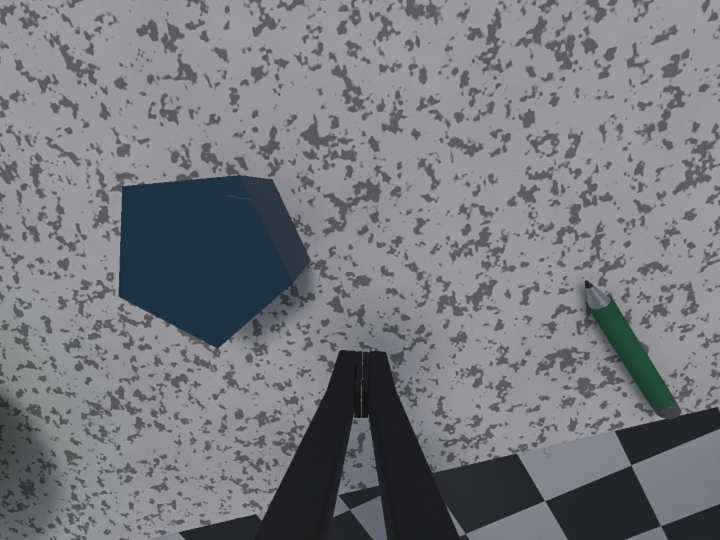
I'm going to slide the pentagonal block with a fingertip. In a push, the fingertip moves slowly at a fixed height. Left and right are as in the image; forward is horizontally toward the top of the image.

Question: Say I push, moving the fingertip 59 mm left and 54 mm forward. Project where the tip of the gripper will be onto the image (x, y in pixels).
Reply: (208, 234)

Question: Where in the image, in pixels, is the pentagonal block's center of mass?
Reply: (221, 251)

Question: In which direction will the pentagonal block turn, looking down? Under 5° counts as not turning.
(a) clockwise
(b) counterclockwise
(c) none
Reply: b

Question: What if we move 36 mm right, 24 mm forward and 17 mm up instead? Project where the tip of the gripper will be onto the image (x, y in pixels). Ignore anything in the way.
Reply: (466, 330)

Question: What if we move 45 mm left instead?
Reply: (258, 361)

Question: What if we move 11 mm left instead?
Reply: (337, 362)
